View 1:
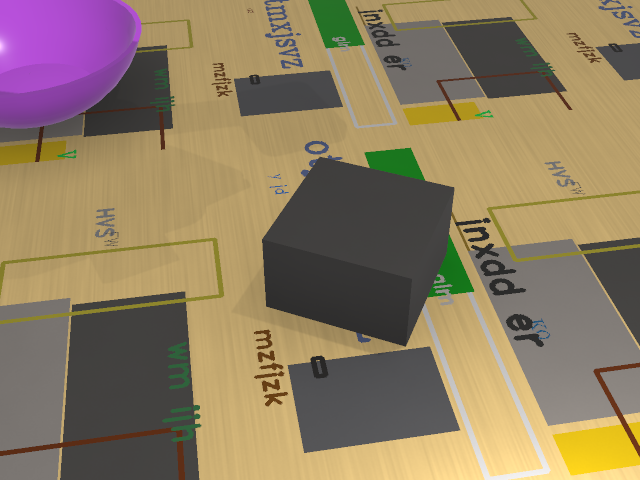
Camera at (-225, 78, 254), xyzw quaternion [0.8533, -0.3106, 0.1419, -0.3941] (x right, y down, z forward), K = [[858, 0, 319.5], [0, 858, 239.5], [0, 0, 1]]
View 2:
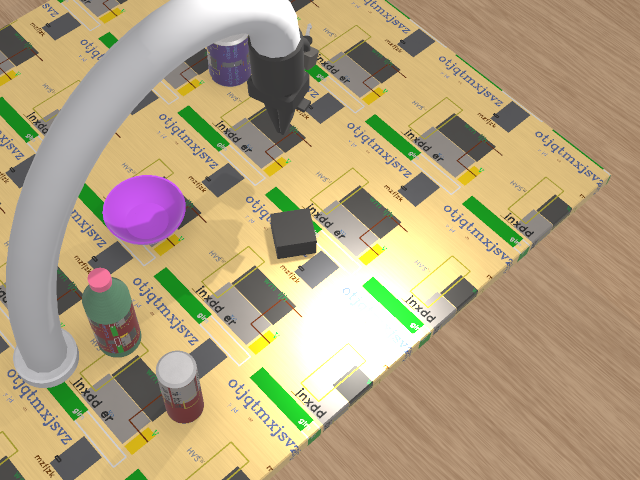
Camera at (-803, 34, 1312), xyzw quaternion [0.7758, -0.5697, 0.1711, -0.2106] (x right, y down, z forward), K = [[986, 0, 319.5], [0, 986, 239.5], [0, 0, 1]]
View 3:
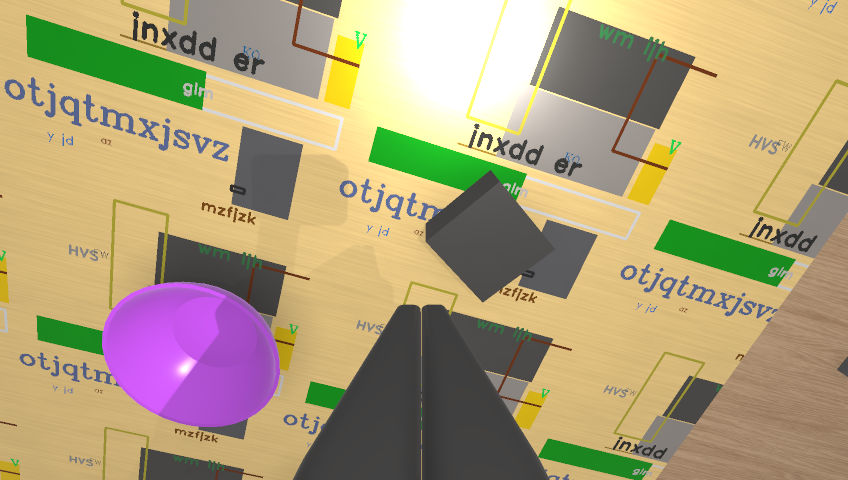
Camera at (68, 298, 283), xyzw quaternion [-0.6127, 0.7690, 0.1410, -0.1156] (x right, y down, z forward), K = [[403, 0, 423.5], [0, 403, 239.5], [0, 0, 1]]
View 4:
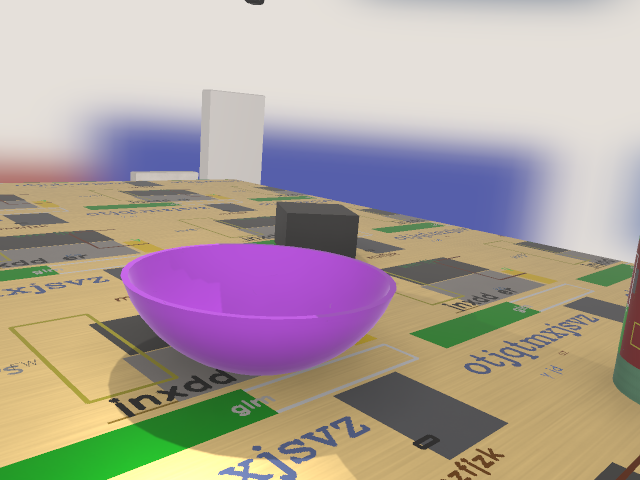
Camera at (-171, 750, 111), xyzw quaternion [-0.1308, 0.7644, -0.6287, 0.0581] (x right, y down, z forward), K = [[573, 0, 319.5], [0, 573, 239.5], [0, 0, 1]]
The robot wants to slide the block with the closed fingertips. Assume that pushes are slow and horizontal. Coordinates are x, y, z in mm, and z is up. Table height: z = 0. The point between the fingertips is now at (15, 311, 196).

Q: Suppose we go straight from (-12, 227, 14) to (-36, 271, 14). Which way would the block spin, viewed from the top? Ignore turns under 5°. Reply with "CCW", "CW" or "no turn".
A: no turn
